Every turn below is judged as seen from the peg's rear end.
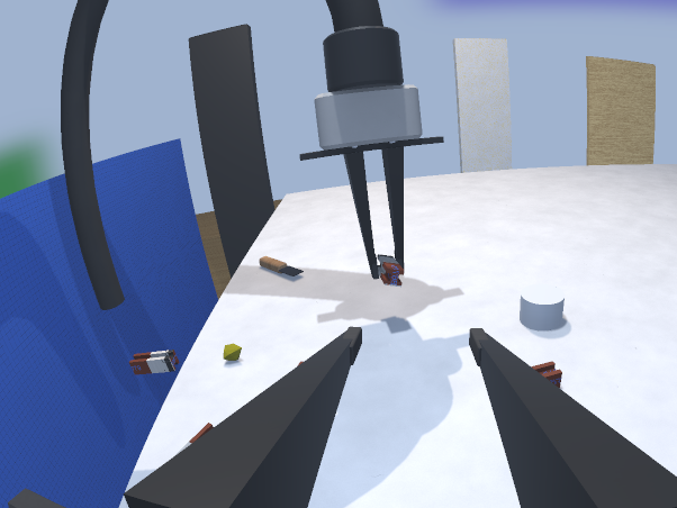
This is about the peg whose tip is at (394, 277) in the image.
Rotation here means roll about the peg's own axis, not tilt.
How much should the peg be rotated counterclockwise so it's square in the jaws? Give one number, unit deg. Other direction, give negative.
-18
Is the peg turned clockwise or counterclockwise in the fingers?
counterclockwise
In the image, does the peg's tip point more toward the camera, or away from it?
toward
